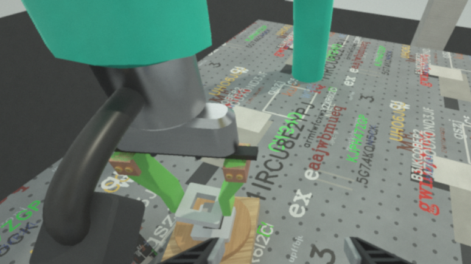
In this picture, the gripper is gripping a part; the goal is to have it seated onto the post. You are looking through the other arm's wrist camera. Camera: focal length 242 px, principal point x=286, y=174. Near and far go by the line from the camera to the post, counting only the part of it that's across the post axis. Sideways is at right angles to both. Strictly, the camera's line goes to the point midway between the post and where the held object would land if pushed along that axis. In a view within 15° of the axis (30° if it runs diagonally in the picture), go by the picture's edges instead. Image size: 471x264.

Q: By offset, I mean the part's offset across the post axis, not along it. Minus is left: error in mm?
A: -4.6 mm
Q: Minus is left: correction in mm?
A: 4.6 mm
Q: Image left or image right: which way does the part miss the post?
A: Image left
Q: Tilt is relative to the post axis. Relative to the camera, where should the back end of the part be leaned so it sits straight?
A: Away from the camera
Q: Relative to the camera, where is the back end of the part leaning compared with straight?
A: Toward the camera
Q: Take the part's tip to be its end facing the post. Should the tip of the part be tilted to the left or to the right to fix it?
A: The tip should be tilted to the right.
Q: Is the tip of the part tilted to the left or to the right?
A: The tip is tilted to the left.
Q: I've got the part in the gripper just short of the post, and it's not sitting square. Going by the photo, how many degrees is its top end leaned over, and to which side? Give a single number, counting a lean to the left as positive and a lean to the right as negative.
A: -9°
